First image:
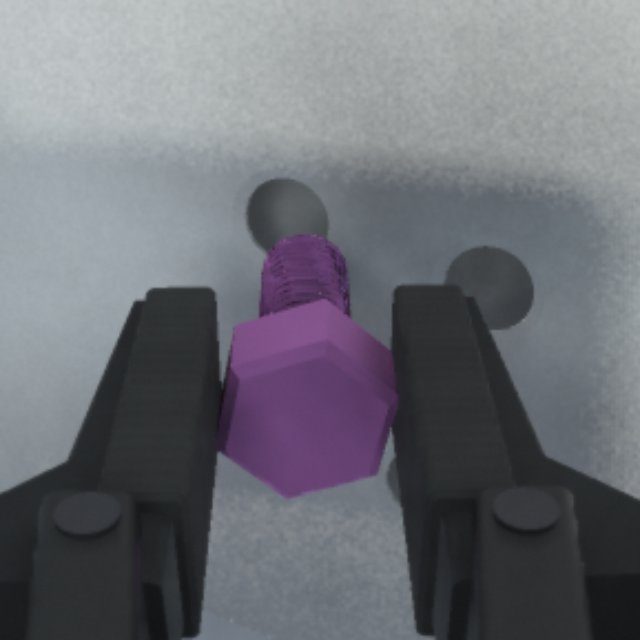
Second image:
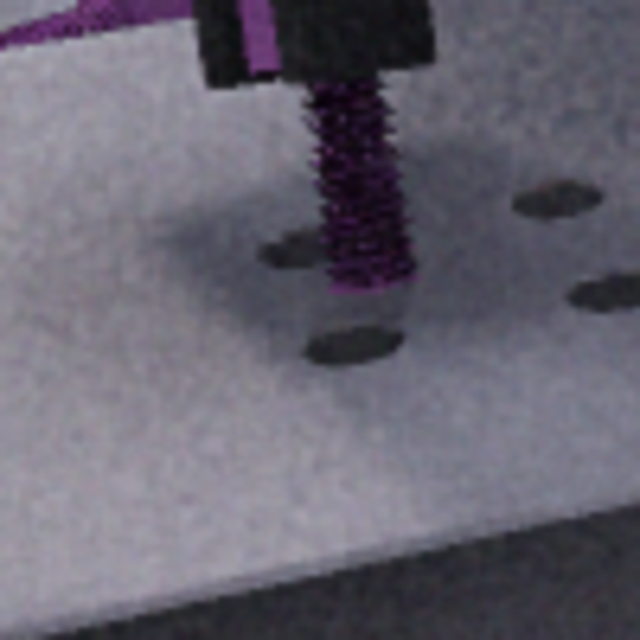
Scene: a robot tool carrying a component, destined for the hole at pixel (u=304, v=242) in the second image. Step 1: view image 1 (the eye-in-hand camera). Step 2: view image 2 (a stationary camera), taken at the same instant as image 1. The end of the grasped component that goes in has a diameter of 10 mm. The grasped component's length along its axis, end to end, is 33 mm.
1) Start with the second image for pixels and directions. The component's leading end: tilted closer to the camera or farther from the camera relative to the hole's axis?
Closer
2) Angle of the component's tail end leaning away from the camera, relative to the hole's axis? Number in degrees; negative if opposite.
+20
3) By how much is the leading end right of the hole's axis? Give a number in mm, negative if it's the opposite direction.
+6.6
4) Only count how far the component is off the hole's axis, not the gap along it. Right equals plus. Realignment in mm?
-6.6 mm
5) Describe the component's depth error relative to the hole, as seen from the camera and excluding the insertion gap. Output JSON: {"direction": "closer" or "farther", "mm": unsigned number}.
{"direction": "closer", "mm": 20.0}
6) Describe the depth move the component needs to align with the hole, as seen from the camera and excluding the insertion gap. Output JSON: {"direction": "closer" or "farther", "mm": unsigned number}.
{"direction": "farther", "mm": 20.0}
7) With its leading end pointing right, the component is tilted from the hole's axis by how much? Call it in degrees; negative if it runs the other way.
+1
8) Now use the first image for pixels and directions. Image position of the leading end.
(304, 270)
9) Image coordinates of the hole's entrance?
(487, 292)
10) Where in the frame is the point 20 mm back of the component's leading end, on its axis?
(305, 358)
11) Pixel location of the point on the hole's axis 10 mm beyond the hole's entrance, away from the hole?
(470, 324)
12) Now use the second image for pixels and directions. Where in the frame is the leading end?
(375, 287)
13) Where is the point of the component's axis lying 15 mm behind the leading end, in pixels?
(352, 144)
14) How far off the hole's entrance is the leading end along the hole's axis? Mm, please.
2.9 mm
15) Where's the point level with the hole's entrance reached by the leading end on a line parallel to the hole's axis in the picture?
(378, 312)
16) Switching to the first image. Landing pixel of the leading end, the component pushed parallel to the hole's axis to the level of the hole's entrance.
(312, 262)
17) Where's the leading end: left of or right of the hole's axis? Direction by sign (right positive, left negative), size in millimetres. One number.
-21.0
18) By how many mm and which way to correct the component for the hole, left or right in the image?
21.0 mm right
